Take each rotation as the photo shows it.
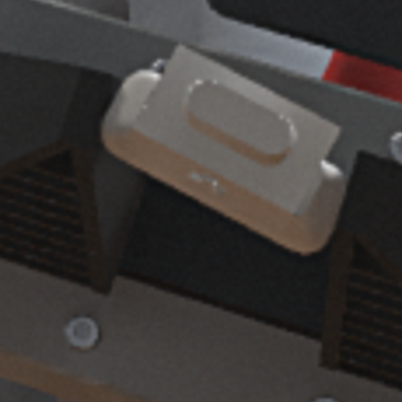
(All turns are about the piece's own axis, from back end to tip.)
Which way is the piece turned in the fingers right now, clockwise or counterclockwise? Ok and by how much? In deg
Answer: 10 degrees clockwise
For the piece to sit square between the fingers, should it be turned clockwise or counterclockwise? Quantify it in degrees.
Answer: 10 degrees counterclockwise
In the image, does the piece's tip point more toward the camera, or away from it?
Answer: Toward
